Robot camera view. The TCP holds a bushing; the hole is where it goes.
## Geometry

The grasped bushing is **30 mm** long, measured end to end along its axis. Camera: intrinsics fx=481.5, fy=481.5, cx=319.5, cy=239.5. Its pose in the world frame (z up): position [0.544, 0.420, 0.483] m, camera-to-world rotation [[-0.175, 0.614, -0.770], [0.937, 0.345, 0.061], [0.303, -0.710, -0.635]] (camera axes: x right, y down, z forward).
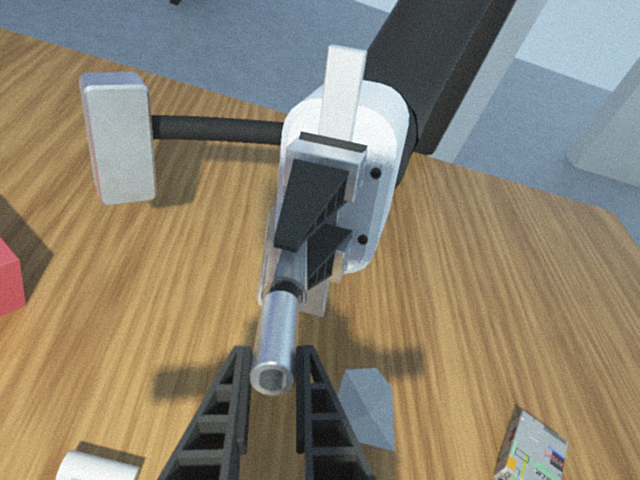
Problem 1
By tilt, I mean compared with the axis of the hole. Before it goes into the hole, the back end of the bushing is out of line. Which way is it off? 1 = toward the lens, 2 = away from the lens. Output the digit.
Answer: 1
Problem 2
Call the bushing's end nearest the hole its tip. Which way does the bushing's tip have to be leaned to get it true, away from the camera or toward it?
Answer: Toward
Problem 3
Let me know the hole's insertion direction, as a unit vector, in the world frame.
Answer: [-0.97, -0.15, -0.17]
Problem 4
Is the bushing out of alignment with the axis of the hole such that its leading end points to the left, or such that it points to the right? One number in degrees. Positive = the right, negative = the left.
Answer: 1
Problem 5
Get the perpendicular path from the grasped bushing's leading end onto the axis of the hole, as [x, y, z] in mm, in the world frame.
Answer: [0.4, 1.1, -3.2]
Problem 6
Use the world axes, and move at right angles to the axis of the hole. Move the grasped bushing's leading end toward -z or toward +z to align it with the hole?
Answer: -z
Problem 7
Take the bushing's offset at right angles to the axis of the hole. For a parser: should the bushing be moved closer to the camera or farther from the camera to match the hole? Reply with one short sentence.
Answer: It should be moved farther from the camera.
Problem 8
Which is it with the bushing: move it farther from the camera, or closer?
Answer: Move it farther from the camera, 3.4 mm.
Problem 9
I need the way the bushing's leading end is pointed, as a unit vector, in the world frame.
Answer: [-0.97, -0.12, -0.19]
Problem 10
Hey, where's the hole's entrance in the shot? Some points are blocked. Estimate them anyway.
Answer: (282, 296)
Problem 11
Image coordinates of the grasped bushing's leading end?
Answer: (280, 306)
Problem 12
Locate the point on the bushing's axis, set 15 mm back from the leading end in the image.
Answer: (276, 339)
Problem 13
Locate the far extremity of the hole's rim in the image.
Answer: (280, 312)
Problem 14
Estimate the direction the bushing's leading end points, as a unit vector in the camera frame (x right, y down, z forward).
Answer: [0.00, -0.50, 0.86]
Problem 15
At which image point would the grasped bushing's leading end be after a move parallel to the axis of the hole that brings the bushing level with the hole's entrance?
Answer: (281, 288)
